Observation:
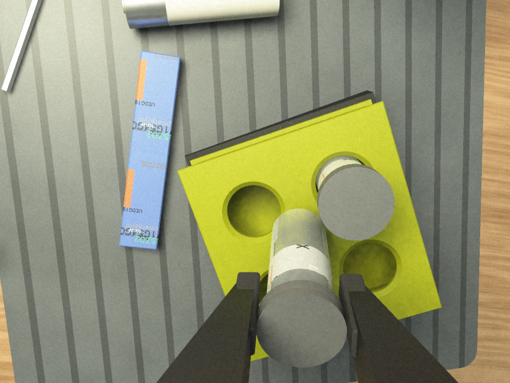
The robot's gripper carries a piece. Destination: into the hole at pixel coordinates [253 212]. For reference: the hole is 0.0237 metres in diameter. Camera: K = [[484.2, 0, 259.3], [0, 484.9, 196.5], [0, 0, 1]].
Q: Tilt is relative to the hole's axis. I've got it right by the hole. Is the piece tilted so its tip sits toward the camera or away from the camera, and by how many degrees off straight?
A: Tip toward the camera, 10°
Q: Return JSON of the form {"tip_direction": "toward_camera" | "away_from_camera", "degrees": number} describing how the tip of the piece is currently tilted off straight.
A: {"tip_direction": "toward_camera", "degrees": 10}
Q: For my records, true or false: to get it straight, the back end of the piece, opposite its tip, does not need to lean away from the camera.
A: True
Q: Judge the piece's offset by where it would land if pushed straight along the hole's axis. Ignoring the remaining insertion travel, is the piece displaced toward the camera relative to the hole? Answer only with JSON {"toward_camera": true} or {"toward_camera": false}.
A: {"toward_camera": false}
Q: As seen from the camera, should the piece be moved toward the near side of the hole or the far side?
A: near
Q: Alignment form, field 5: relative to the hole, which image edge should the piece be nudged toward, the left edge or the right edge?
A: Left edge
